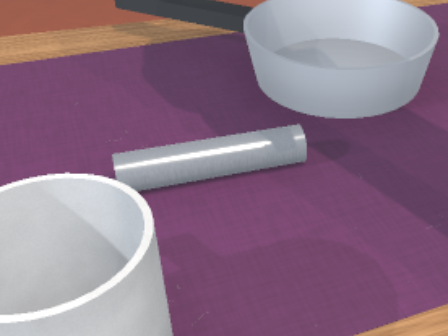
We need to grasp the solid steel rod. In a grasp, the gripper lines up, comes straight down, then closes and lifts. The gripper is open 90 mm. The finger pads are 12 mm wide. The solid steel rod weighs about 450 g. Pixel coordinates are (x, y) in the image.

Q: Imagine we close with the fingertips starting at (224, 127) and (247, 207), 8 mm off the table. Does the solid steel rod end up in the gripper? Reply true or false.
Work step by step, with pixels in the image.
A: Way in: clear.
The fingers overlap it by 17 mm from their tips.
Width at the pads: 24 mm
Once gripped, the pads press on it head-on.
Weight: about 450 g
Center of mass: (212, 157), 14 mm horizontally from the middle of where it's gripped
The pads can hold that.
Answer: true
